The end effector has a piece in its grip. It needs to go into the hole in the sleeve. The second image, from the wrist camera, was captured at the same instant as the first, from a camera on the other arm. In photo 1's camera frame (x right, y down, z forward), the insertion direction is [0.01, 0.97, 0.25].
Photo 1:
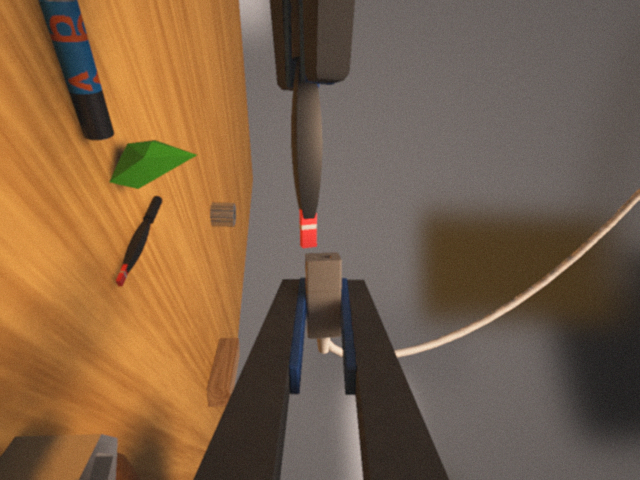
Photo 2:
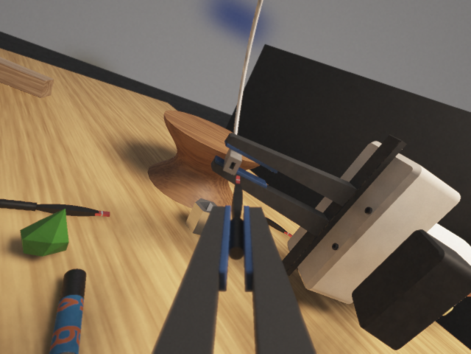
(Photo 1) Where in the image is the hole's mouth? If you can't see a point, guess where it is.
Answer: (322, 256)
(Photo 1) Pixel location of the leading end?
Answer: (308, 246)
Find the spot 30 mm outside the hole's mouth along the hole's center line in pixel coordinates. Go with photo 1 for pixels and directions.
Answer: (321, 147)
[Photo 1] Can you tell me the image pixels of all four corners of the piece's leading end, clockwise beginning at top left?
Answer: (300, 246), (314, 245), (316, 246), (302, 248)
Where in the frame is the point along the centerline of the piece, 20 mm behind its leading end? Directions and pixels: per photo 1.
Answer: (307, 170)
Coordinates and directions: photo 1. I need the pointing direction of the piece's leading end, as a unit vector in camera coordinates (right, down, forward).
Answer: [0.01, 0.97, 0.25]
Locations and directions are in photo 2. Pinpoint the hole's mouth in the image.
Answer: (232, 165)
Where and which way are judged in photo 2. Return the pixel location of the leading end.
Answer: (237, 179)
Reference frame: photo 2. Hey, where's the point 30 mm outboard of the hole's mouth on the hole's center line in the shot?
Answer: (230, 188)
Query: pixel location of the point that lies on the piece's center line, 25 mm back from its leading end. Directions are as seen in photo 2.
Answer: (237, 199)
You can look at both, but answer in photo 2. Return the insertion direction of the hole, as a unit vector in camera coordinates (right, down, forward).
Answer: [0.01, -0.40, 0.92]
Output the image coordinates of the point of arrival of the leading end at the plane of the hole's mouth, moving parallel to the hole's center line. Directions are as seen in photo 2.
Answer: (237, 175)
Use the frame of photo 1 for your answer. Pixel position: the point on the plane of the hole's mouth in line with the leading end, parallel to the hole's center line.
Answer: (308, 263)
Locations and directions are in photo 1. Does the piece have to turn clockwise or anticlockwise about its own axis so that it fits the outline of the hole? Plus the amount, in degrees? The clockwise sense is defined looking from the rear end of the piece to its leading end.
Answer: Can't tell exactly from this view: probably between 43° clockwise and 12° clockwise. I'd look again from closer, or from another side.
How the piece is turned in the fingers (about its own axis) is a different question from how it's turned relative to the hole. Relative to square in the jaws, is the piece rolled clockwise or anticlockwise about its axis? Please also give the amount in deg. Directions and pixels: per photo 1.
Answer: Unclear from this view: somewhere between 18° clockwise and 14° anticlockwise. A closer look or another angle would help.
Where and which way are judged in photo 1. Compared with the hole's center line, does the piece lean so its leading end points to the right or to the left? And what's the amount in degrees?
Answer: 0°
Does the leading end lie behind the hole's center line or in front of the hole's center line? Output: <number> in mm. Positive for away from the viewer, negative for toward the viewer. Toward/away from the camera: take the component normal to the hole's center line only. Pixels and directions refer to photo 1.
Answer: -5.8
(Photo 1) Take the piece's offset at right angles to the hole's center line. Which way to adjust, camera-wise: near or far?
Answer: Far.
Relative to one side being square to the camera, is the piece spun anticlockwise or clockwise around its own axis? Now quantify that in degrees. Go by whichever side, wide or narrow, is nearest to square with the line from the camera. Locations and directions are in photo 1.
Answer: Unclear from this view: probably between 7° anticlockwise and 39° anticlockwise. A closer look or another angle would help.
